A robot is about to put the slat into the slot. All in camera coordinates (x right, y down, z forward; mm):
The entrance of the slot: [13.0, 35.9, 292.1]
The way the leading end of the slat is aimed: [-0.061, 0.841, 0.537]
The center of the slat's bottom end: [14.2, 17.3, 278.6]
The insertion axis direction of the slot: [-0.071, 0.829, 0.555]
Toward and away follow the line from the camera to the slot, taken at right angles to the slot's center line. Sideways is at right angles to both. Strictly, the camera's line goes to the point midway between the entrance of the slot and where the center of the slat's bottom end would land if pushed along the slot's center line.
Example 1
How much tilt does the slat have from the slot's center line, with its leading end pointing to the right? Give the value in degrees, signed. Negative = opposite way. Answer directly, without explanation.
+1

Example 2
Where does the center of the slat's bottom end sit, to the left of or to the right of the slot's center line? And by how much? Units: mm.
Left, 0.3 mm

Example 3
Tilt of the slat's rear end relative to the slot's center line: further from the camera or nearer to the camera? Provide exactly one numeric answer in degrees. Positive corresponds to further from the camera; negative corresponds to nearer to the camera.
+1

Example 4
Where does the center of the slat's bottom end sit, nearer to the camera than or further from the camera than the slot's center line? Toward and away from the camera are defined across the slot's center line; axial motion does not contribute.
Nearer
